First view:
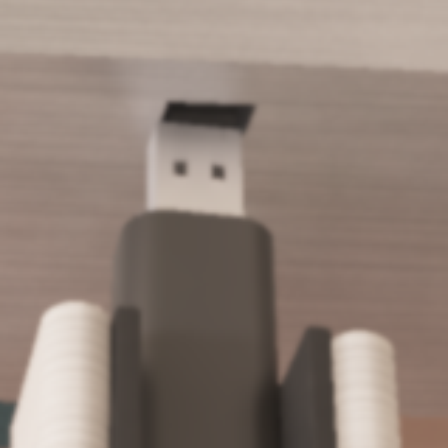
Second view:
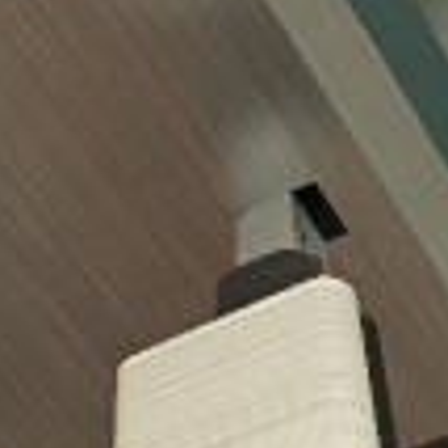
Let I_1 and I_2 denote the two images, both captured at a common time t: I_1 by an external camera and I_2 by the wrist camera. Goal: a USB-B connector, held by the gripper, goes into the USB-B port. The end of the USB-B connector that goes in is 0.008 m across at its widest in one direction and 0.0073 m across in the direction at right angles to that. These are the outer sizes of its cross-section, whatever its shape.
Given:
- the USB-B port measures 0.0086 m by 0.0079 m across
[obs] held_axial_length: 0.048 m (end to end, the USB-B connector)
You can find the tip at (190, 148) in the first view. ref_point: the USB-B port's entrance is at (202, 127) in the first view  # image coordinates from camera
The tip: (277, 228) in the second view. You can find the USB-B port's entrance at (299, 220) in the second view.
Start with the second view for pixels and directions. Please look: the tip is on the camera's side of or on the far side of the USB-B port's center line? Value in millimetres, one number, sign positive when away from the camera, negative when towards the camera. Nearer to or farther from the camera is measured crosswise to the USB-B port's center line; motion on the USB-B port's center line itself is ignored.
+0.3
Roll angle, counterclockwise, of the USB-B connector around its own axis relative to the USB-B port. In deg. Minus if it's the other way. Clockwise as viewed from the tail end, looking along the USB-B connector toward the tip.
+1.3
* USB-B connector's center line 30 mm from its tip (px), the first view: (194, 406)
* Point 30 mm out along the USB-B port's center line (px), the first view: (235, 397)
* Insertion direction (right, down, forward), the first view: [0.02, -0.86, 0.51]
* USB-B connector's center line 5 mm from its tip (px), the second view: (280, 259)
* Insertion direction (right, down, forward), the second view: [0.04, -0.51, 0.86]
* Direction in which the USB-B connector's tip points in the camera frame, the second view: [0.05, -0.42, 0.91]
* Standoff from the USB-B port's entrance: 0.7 mm
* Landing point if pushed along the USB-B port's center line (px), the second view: (276, 223)
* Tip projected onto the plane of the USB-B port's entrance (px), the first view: (189, 142)
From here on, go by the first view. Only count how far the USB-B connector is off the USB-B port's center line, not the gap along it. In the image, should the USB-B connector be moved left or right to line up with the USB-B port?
Right
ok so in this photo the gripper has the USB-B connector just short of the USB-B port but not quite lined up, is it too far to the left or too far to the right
too far to the left
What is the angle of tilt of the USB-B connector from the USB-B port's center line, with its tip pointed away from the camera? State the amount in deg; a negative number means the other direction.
+4.1
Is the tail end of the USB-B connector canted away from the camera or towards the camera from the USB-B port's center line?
Towards
